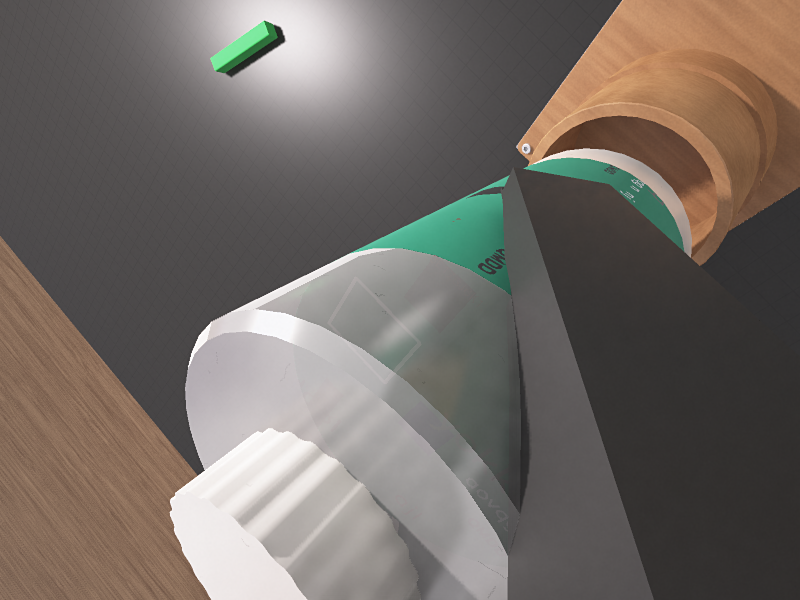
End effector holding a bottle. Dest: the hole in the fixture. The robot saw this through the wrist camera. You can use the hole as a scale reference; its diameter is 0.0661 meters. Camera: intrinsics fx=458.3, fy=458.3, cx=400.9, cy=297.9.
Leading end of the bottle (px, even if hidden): (581, 245)
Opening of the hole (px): (614, 204)
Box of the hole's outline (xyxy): [533, 115, 717, 278]
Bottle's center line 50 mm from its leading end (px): (528, 303)
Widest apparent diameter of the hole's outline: 185 px
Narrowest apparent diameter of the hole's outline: 160 px
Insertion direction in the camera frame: [0.64, -0.55, 0.54]
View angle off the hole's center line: 33°
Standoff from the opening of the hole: 30.6 mm
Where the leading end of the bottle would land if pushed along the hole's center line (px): (616, 205)
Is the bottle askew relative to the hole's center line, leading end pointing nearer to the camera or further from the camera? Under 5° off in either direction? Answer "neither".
Further
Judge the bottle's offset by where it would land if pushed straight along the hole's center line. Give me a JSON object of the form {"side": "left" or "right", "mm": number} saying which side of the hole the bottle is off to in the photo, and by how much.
{"side": "right", "mm": 0.7}
